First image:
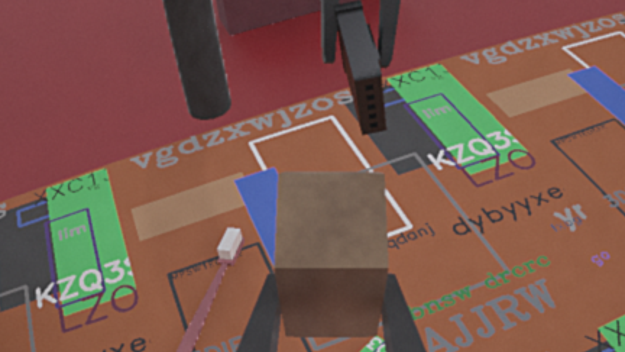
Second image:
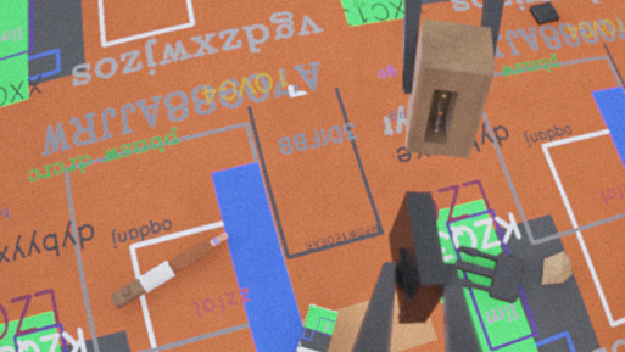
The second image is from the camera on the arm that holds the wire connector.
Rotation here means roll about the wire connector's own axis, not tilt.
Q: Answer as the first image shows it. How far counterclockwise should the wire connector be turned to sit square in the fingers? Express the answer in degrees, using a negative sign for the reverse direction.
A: -14

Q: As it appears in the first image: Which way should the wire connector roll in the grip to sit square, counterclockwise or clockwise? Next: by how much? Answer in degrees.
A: 14° clockwise

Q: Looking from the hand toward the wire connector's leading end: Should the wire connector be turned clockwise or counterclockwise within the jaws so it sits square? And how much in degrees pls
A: 14° counterclockwise
